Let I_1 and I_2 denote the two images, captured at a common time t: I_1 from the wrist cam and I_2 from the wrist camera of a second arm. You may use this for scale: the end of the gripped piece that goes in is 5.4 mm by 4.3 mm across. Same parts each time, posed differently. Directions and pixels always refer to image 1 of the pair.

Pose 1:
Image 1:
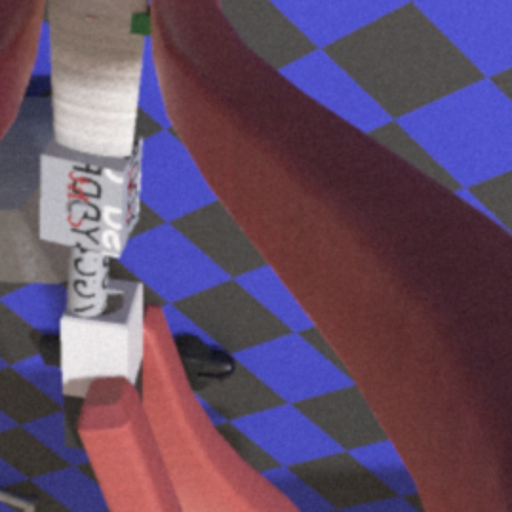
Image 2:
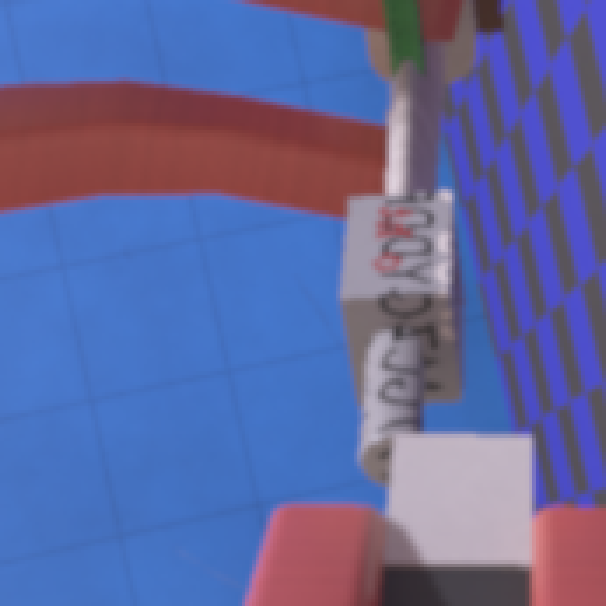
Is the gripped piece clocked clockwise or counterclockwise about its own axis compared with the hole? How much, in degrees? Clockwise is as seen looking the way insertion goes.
5° clockwise
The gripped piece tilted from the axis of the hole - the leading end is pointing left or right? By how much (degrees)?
3° left
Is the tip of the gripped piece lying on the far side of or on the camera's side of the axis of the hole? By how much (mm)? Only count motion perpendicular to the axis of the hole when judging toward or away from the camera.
4.7 mm to the camera's side
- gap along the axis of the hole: 3.4 mm

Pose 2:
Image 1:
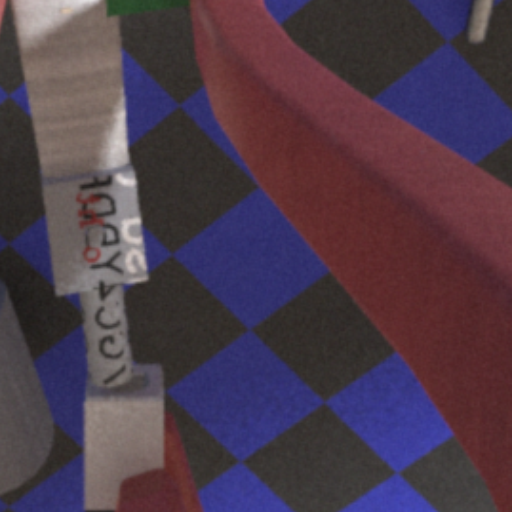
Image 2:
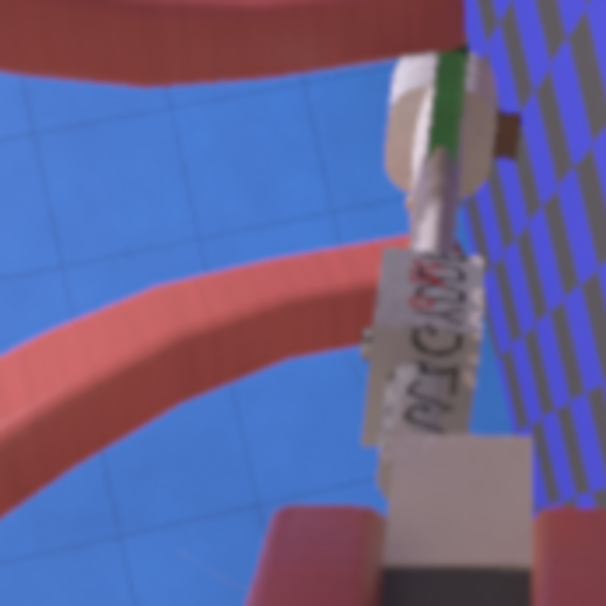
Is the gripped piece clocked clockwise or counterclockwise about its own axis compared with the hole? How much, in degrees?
7° counterclockwise
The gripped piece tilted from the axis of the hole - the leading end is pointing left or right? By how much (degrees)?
7° right
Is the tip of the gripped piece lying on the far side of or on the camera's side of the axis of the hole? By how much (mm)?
3.8 mm to the camera's side
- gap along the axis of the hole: 2.2 mm

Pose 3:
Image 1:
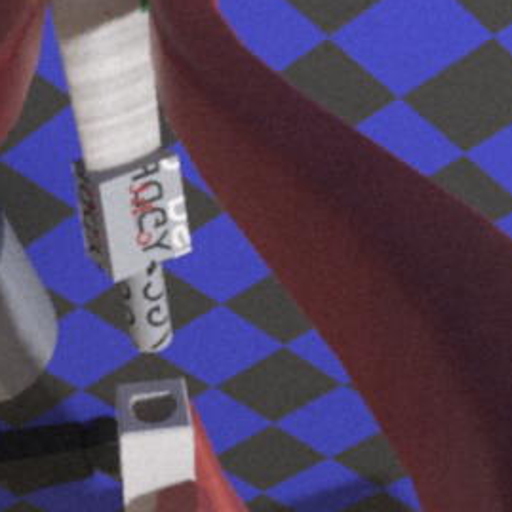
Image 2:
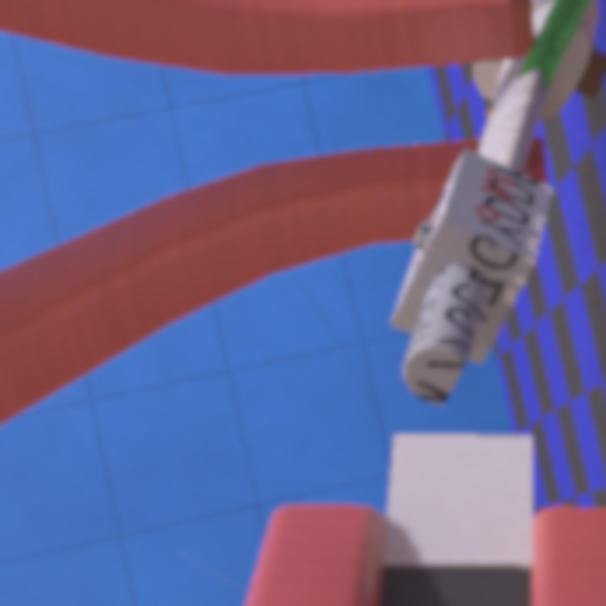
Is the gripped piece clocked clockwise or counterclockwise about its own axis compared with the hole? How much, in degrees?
23° counterclockwise
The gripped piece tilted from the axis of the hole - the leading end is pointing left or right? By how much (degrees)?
6° right
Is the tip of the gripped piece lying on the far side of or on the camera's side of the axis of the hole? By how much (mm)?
2.4 mm to the camera's side
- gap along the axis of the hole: 12.7 mm

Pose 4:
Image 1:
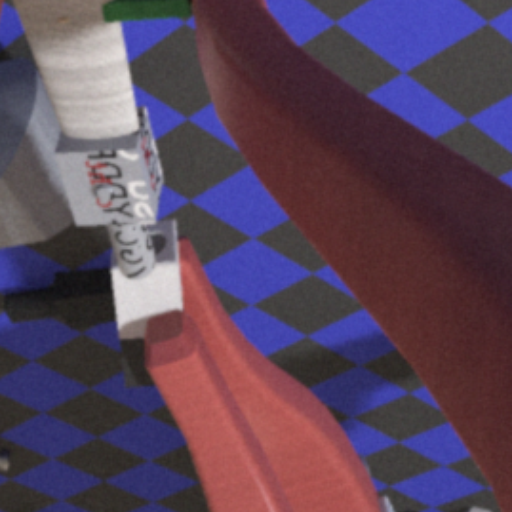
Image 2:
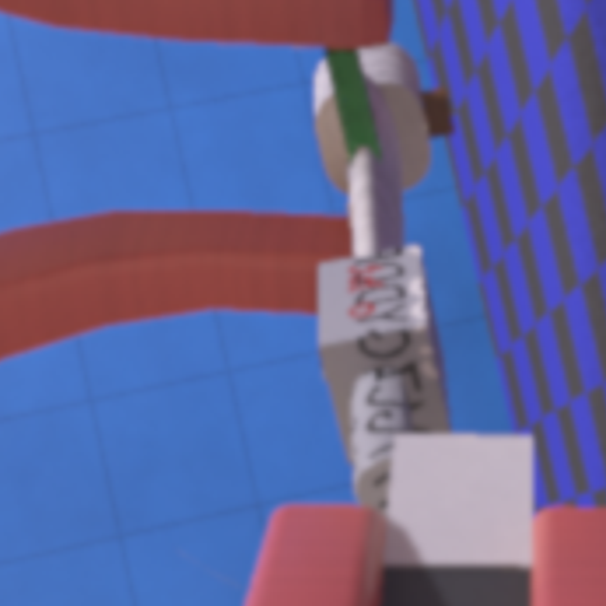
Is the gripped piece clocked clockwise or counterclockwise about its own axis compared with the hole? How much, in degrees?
10° clockwise
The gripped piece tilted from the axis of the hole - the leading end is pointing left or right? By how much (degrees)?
7° right
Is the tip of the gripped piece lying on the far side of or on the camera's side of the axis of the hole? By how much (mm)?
5.2 mm to the camera's side
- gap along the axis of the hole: 0.5 mm
